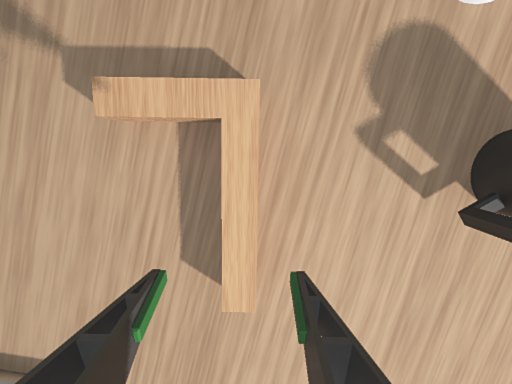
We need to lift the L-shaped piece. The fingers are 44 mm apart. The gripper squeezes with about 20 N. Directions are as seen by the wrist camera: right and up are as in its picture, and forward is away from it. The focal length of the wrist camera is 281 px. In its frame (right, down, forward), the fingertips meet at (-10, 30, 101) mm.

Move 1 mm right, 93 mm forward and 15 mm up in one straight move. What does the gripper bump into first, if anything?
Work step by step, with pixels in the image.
Path of the gripper's tip: (228, 275) to (242, 214)
Height above the table: 130 mm to 35 mm
Nothing is in the way.
Answer: Nothing
